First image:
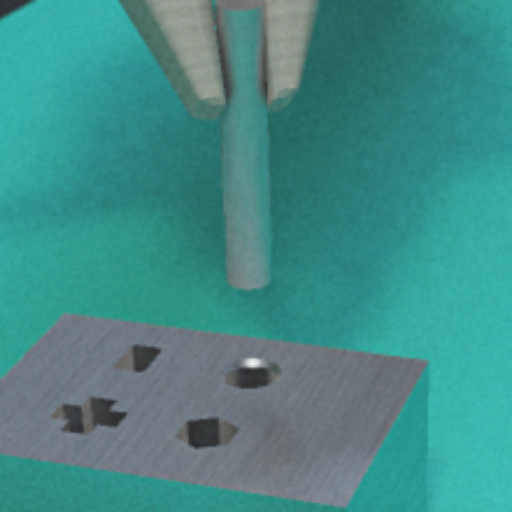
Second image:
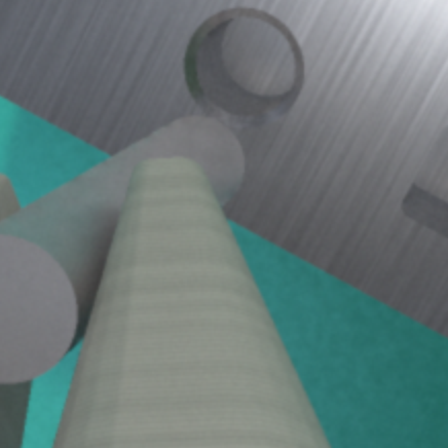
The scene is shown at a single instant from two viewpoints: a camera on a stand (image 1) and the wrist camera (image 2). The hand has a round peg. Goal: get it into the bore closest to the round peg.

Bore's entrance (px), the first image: (250, 373)
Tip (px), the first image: (249, 278)
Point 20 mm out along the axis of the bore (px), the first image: (243, 225)
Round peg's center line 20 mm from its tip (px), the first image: (244, 125)
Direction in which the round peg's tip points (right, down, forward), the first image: [0.01, 0.80, 0.60]
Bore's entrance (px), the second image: (243, 68)
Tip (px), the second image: (196, 163)
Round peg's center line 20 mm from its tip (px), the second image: (106, 231)
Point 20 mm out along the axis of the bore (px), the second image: (178, 119)
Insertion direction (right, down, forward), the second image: [0.07, -0.22, 0.97]
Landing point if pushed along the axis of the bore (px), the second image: (231, 130)
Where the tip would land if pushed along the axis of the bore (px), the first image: (253, 357)
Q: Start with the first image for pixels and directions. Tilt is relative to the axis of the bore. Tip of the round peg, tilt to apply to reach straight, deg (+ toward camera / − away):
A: 2°
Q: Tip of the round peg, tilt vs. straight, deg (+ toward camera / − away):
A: -2°
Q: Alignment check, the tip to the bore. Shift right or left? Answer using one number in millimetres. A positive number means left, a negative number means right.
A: 0.4
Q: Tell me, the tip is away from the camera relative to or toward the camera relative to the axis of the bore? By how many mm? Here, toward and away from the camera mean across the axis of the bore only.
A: 4.2 mm away
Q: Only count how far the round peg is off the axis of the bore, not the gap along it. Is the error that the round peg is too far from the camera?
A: Yes
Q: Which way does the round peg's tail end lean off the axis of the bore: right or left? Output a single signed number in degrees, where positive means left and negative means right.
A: -1
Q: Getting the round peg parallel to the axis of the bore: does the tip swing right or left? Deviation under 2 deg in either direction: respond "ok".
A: ok
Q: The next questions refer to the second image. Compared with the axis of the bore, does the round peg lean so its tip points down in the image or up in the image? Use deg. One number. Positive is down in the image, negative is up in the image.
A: 2
